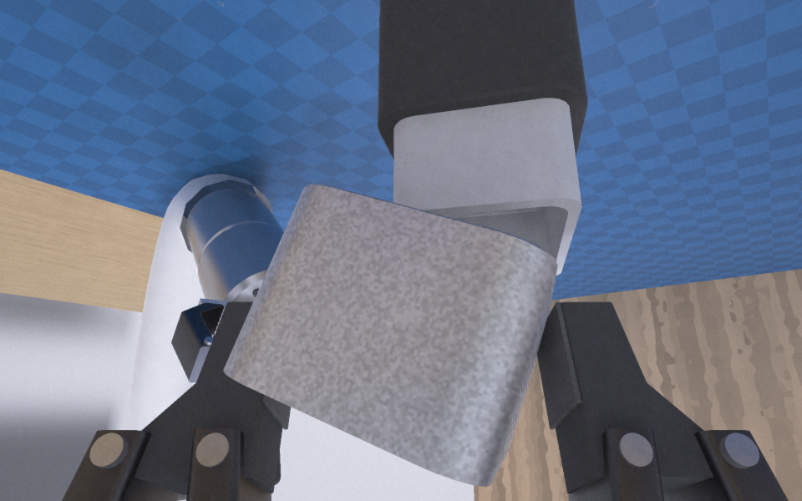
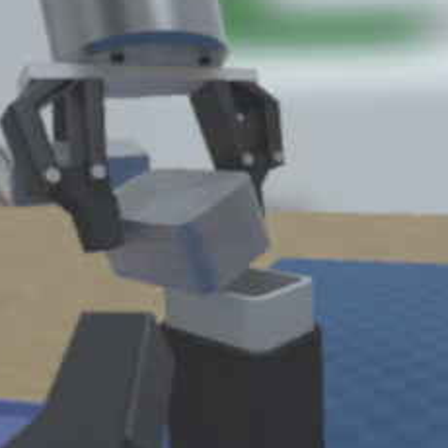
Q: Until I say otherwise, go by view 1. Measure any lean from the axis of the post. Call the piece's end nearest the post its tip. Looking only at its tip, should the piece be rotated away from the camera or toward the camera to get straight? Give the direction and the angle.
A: Away from the camera, 2°
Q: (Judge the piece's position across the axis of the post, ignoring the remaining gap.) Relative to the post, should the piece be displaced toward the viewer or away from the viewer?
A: Away from the viewer
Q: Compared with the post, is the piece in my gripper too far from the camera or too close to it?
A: It's too close to the camera.
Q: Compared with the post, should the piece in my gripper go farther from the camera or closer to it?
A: It should go farther from the camera.
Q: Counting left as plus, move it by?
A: -9.1 mm
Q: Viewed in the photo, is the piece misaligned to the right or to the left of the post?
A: Left
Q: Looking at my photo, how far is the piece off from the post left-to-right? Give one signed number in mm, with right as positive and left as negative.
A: -9.1 mm
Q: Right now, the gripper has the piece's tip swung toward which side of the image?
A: Right
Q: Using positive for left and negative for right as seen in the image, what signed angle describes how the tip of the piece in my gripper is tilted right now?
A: -21°
